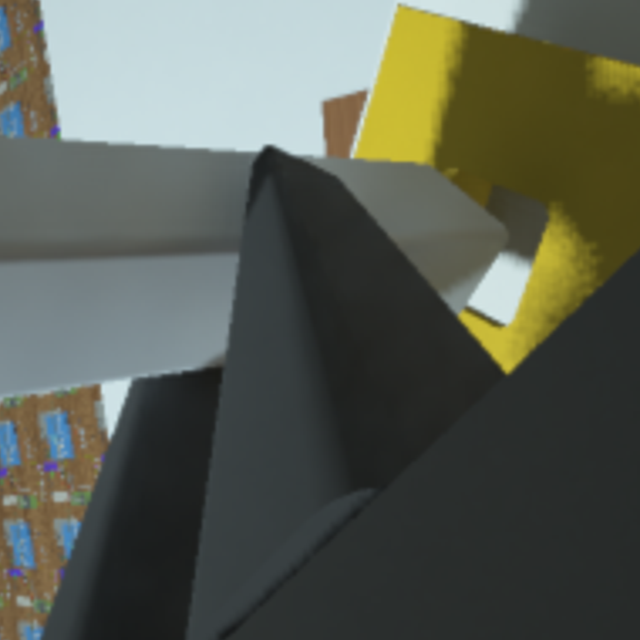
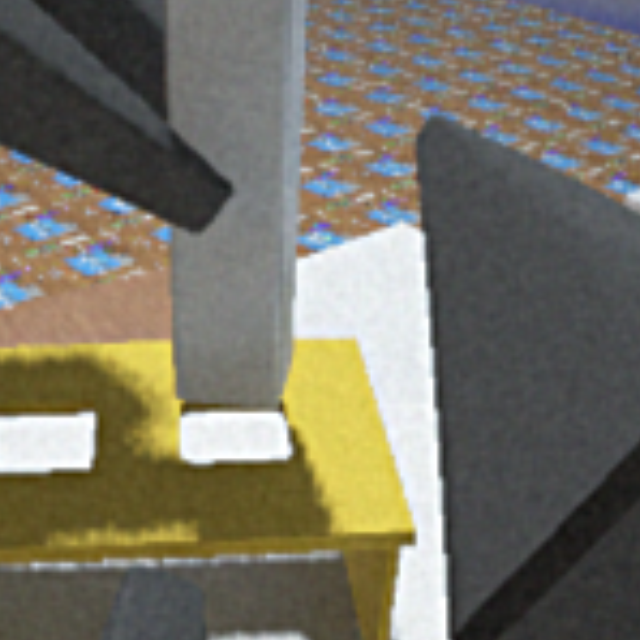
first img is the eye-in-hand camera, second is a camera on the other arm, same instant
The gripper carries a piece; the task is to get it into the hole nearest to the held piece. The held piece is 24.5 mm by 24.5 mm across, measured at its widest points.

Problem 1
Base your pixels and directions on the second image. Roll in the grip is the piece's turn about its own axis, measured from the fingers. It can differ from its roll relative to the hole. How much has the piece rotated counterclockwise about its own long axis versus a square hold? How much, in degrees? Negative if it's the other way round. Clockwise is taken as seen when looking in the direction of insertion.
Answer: 9.4

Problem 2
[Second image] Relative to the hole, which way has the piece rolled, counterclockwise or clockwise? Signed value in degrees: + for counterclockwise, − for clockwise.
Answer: -15.1

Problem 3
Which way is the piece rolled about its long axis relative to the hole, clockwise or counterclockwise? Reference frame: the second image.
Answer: clockwise

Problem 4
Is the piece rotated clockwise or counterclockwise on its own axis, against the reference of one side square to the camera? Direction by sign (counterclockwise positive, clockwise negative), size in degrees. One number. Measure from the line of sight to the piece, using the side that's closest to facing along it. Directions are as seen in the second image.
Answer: -11.4
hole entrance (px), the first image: (474, 246)
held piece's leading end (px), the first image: (432, 247)
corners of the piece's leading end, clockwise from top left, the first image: (421, 157), (513, 233), (443, 337), (362, 258)
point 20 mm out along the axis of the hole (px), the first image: (415, 249)
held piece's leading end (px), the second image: (234, 376)
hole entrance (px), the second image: (234, 427)
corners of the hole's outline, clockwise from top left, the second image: (179, 398), (283, 395), (294, 457), (181, 461)
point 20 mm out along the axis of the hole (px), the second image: (234, 356)
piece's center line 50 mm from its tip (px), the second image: (236, 176)
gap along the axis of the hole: 15 mm
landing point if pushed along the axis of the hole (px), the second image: (234, 427)
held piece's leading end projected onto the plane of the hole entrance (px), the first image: (474, 245)
